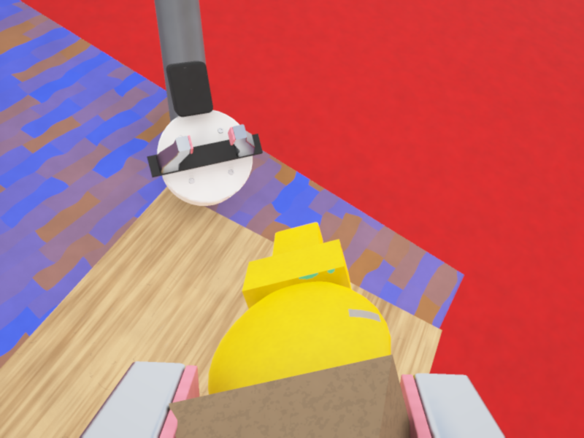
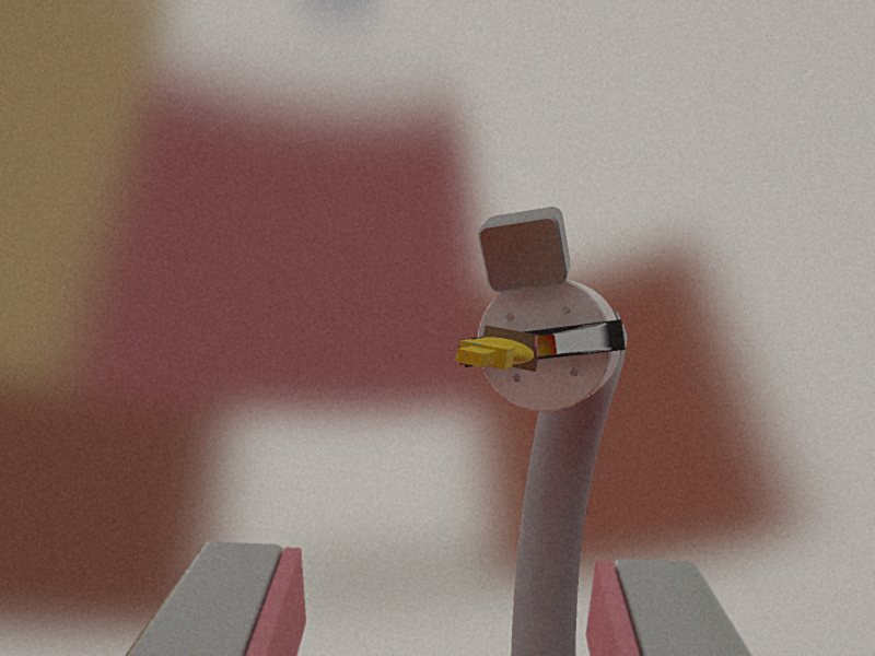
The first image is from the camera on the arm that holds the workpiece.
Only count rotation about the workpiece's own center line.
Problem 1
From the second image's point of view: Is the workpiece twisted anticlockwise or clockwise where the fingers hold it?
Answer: Clockwise
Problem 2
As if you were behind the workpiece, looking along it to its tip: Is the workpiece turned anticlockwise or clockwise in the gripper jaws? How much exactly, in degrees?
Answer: Anticlockwise, 17.3°
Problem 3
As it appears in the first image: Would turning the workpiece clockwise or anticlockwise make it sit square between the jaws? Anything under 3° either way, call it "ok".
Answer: Clockwise
